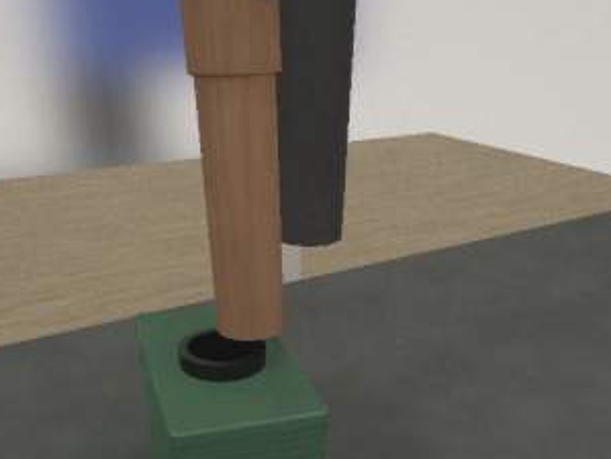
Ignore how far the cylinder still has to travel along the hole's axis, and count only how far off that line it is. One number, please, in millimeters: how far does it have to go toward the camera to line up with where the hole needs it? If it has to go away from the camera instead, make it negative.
+7.6 mm
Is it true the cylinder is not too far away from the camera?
No
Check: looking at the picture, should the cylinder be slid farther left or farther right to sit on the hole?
Farther left
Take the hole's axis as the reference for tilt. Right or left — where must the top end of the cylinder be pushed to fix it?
It must be pushed to the right.
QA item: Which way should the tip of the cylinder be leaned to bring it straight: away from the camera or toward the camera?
The tip should be leaned 3° away from the camera.
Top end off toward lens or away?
away
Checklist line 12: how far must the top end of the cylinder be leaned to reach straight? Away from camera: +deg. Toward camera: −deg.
-3°
